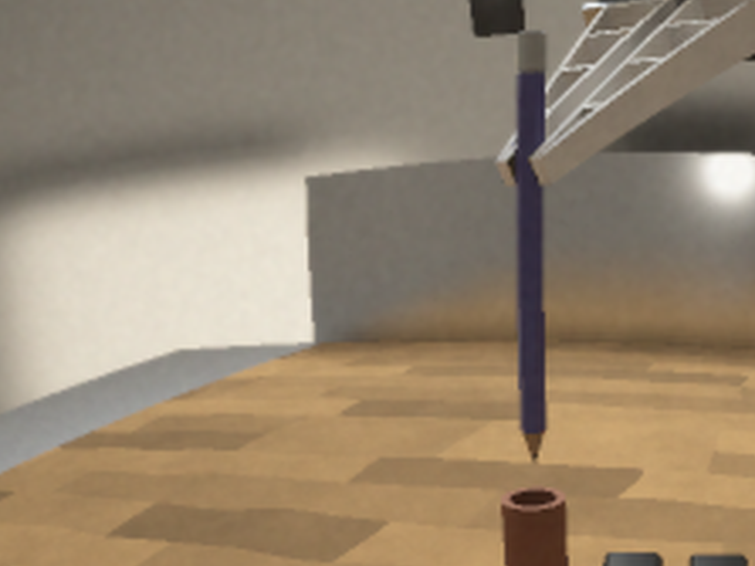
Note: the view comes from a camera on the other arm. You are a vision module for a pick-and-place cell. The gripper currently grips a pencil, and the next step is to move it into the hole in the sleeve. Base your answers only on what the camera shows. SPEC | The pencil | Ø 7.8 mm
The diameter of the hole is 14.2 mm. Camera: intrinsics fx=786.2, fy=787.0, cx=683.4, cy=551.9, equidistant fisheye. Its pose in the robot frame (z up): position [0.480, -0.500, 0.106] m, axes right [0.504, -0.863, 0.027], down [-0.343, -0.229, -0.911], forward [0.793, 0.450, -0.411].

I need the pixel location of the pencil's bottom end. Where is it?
[534, 462]
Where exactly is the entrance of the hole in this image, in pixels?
[533, 497]
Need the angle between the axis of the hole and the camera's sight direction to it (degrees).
69.8°
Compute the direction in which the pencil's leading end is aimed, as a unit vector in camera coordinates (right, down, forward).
[-0.03, 0.91, 0.41]
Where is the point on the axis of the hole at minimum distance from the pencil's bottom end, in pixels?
[531, 461]
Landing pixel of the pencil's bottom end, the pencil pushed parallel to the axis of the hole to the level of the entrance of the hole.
[536, 498]
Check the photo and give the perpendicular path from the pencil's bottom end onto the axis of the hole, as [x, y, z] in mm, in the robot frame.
[-0.1, 1.0, 0.0]
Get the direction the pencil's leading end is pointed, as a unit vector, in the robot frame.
[0.00, 0.00, -1.00]
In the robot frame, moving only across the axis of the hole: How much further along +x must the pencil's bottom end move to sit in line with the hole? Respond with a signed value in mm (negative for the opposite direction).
-0.1
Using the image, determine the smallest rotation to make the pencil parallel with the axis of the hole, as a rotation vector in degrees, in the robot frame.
[0, 0, 0]
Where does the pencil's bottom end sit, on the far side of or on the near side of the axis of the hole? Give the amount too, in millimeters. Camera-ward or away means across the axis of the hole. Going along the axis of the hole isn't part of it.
Unclear from this view: probably between 6.0 mm to the near side and 6.0 mm to the far side. I'd look again from closer, or from another side.
